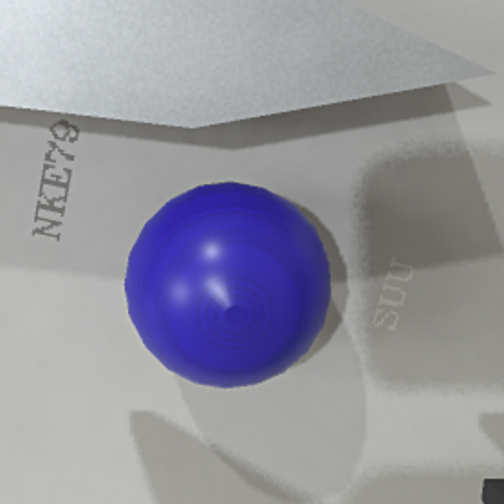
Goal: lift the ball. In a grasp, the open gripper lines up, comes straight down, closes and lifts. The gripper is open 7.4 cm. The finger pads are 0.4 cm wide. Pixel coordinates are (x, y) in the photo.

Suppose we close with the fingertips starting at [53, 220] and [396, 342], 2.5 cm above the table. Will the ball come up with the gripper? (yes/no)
yes
